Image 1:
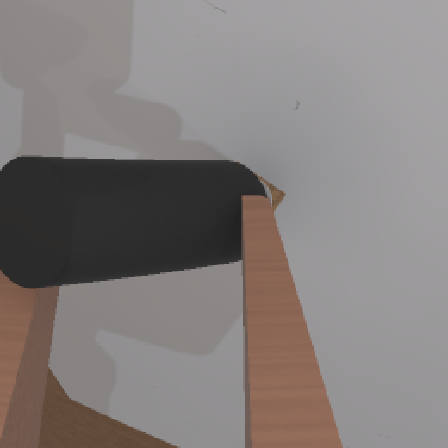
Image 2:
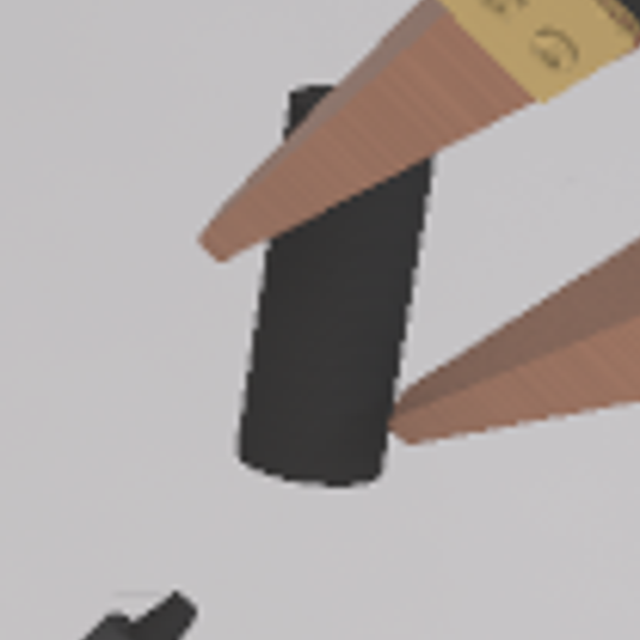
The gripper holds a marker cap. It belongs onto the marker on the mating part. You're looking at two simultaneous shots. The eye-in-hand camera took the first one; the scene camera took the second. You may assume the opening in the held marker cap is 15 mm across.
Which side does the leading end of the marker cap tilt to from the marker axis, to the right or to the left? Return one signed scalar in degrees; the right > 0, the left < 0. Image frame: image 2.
33
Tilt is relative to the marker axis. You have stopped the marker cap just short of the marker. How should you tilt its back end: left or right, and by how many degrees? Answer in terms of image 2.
Right, 33°
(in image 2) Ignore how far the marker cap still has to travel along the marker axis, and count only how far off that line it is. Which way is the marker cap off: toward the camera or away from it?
Away from the camera, 3.2 mm.
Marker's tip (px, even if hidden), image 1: (232, 221)
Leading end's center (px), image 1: (226, 211)
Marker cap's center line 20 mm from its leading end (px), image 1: (150, 217)
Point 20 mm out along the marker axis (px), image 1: (227, 228)
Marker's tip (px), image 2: (186, 603)
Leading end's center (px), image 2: (308, 463)
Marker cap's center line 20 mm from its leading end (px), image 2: (333, 306)
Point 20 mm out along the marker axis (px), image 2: (295, 486)
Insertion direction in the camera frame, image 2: [-0.65, 0.68, 0.35]
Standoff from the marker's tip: 22.5 mm
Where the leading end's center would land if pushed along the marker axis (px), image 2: (186, 594)
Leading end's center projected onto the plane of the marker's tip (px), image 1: (232, 205)
